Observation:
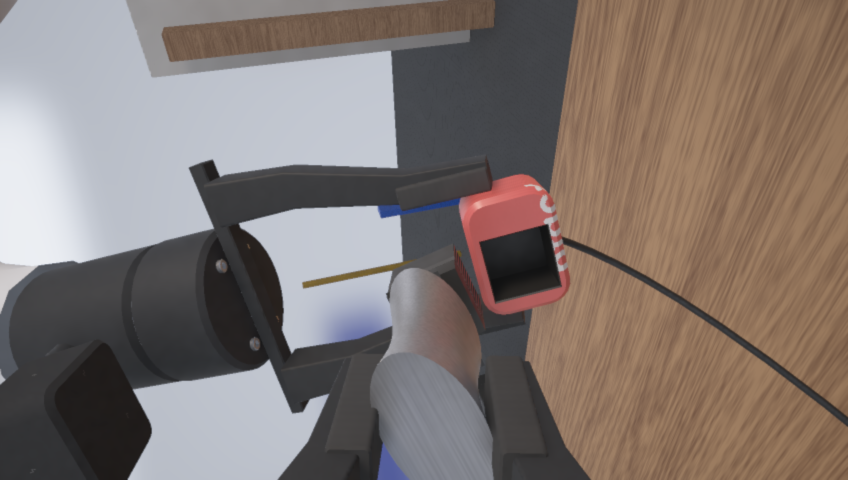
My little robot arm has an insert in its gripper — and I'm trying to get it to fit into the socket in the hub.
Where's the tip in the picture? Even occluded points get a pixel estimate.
x=436, y=283
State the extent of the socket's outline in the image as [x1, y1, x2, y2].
[480, 225, 560, 302]
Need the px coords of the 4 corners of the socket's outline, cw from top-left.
x=480, y=242, x=547, y=225, x=560, y=286, x=496, y=302
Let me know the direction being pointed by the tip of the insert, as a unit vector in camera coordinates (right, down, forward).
[0.03, -0.32, 0.95]
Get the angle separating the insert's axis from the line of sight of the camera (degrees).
23.2
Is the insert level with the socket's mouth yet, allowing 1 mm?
Yes
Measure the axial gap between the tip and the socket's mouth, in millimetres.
0.5
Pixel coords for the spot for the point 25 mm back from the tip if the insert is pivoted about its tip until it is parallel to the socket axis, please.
x=438, y=317
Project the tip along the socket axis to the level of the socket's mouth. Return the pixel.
x=436, y=282
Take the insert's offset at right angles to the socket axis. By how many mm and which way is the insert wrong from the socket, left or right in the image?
28.5 mm left
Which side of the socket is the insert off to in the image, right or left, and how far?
Left, 28.5 mm
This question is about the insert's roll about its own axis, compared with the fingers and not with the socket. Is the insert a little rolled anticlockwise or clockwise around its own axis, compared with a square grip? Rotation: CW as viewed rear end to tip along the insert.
Anticlockwise
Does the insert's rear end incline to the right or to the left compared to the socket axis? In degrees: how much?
1.6 deg left
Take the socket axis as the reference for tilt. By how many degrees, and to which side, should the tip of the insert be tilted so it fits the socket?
1.6° to the left
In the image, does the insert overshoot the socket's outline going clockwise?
No.
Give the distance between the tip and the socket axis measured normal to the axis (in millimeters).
28.5
